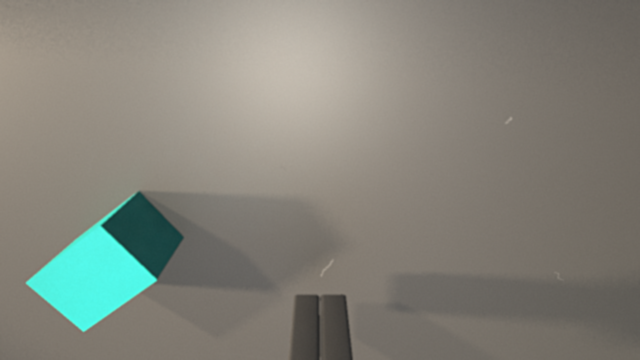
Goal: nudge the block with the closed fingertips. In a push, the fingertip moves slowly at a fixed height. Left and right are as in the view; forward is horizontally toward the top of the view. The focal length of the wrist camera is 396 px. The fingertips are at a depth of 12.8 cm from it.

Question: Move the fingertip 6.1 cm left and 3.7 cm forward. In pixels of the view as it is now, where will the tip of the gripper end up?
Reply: (110, 211)

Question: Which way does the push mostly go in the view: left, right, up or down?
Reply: left

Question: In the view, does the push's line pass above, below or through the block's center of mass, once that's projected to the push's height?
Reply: Above it

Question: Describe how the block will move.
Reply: It slides, and turns counterclockwise by about 55° (seen from above).

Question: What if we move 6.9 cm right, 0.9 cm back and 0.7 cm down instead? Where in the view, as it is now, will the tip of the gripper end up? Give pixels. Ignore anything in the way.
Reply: (517, 321)
